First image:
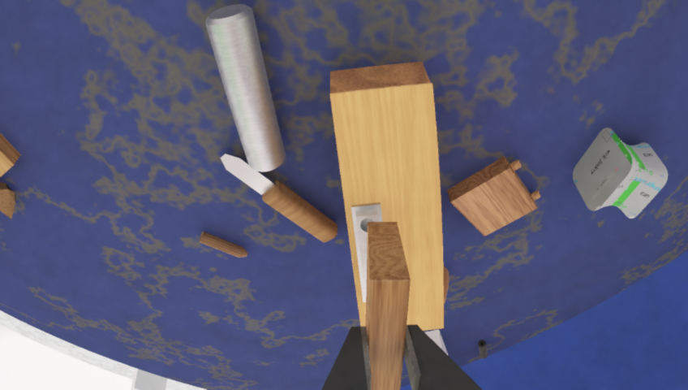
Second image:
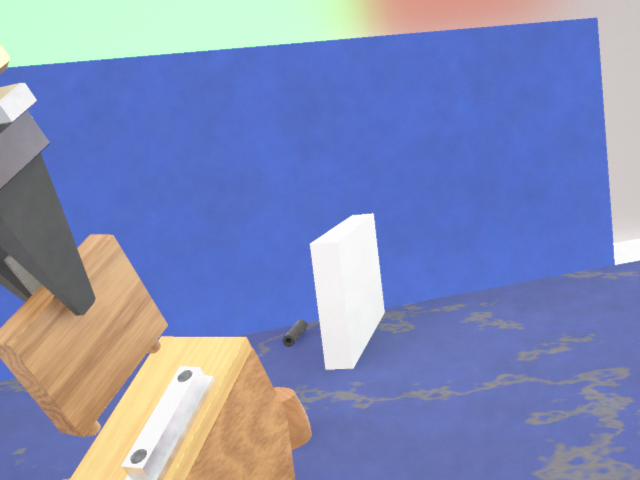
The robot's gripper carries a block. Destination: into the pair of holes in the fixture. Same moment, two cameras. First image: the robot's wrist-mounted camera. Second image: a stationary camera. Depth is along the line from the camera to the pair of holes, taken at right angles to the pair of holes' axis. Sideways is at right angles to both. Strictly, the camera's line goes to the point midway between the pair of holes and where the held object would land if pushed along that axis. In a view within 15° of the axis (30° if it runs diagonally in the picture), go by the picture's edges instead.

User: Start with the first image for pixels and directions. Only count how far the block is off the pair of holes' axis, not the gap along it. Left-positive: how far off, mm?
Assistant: -3 mm
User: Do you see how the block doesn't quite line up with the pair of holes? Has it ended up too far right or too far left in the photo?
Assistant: It's ended up too far right.
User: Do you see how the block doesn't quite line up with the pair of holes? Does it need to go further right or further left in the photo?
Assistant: It needs to go further left.
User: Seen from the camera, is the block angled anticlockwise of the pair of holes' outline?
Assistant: No
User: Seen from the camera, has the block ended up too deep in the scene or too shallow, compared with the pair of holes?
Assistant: Too shallow
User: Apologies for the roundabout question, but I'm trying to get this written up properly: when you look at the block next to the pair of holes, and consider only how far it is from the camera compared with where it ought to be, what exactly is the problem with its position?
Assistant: It's too close to the camera
